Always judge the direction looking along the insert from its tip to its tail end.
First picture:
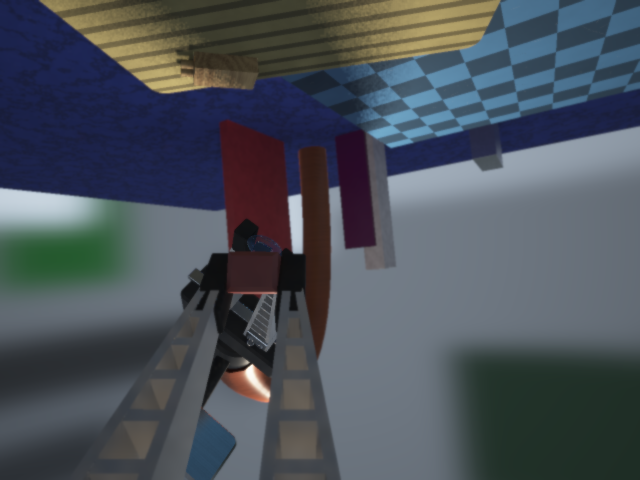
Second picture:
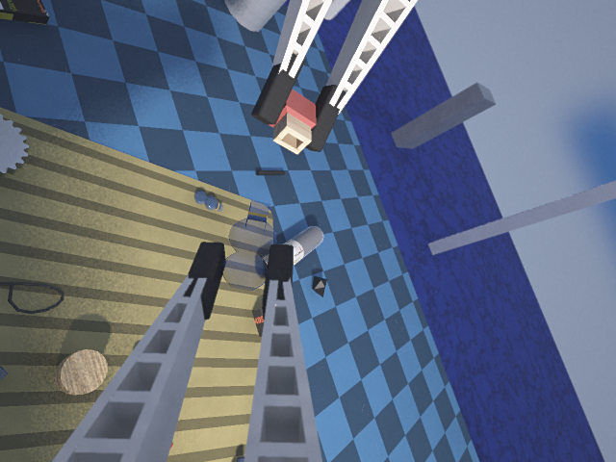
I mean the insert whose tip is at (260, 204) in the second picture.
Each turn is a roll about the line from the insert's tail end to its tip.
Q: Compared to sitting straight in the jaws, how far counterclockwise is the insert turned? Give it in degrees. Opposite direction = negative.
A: 7
